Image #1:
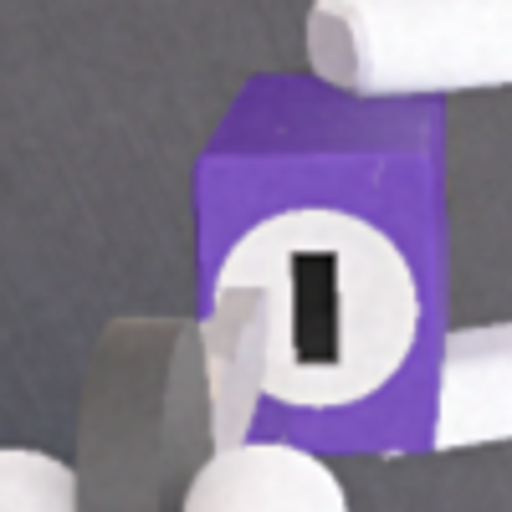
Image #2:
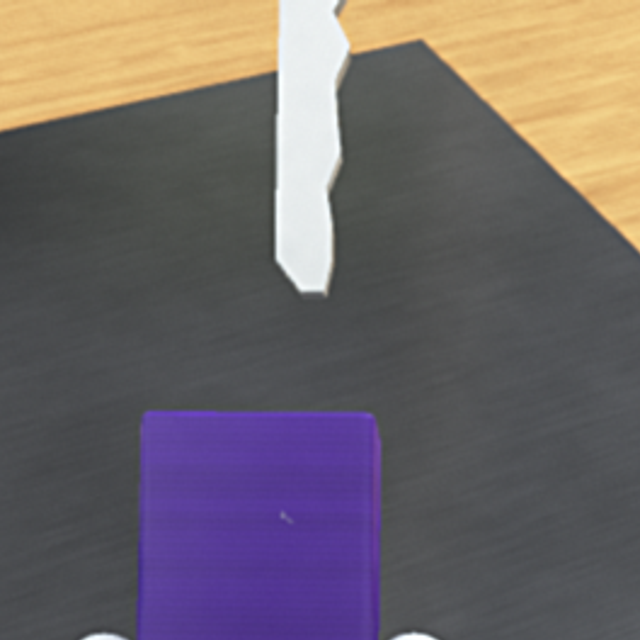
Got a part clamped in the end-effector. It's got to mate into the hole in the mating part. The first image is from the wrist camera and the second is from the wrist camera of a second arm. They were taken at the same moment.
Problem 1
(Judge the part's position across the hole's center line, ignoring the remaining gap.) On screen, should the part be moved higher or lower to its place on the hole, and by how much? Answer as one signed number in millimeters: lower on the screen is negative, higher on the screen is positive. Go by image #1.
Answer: -3.5 mm
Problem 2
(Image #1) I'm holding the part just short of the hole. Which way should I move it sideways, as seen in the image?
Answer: Right.
